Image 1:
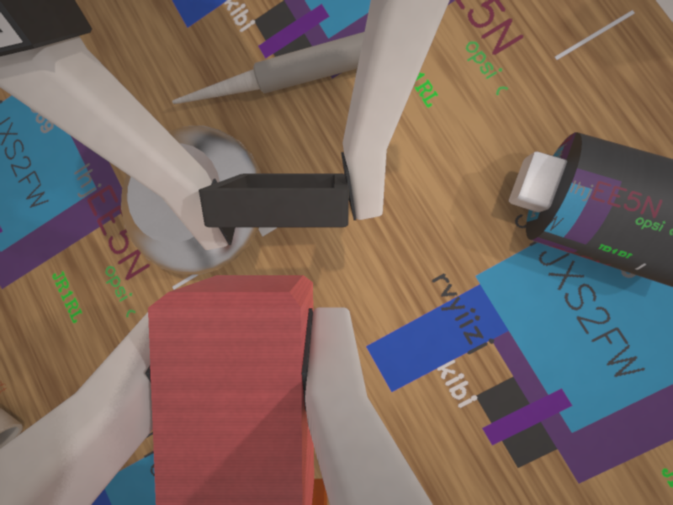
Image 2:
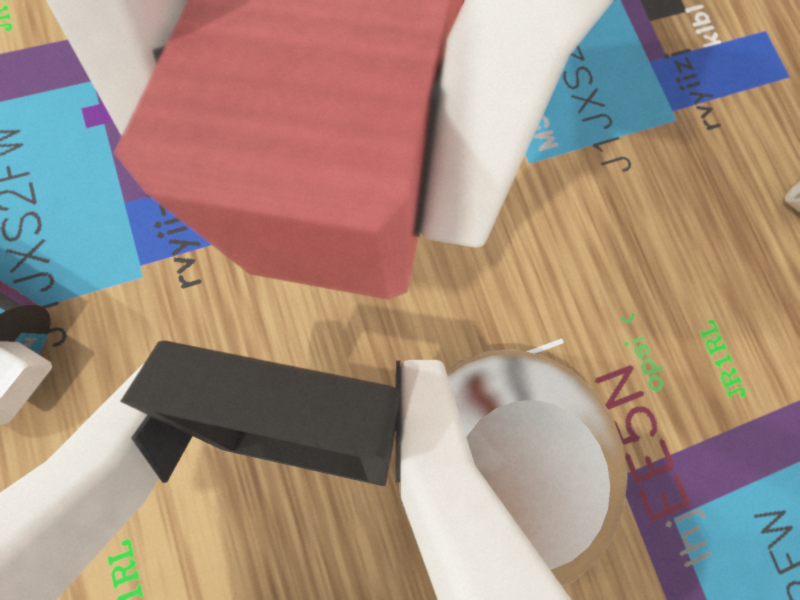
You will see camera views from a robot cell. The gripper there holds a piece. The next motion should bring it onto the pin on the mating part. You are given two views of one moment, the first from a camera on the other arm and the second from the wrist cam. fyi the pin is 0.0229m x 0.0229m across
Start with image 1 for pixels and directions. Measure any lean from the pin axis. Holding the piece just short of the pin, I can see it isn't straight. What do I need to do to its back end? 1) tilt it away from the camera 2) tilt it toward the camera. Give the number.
1

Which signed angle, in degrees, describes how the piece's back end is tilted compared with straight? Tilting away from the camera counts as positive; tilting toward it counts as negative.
-17°

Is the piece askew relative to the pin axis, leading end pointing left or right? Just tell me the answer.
Right

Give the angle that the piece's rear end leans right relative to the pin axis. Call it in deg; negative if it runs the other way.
-4

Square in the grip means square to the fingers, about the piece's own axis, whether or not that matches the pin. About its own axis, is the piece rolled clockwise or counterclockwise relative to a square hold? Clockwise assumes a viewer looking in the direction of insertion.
Clockwise

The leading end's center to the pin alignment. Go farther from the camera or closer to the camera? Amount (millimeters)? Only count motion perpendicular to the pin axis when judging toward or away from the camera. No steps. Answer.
Closer, 24.2 mm

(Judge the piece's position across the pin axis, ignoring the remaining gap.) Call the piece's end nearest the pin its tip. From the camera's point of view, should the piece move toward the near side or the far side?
Toward the near side.

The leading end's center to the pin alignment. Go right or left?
Left

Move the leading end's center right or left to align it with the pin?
Left

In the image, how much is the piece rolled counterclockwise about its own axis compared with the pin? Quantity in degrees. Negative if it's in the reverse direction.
0
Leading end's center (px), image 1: (286, 211)
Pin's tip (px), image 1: (247, 282)
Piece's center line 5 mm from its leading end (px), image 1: (285, 192)
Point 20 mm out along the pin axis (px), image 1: (245, 174)
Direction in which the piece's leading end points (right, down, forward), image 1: [0.00, 0.93, 0.36]
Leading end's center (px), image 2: (300, 400)
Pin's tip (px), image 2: (295, 259)
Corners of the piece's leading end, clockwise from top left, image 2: (153, 337), (400, 386), (394, 441), (240, 408)
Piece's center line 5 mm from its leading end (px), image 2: (288, 431)
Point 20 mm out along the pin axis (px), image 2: (235, 463)
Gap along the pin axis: 15.2 mm
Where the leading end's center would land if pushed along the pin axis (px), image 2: (323, 311)
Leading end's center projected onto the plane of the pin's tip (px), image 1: (287, 266)

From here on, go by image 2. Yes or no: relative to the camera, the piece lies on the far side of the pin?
Yes
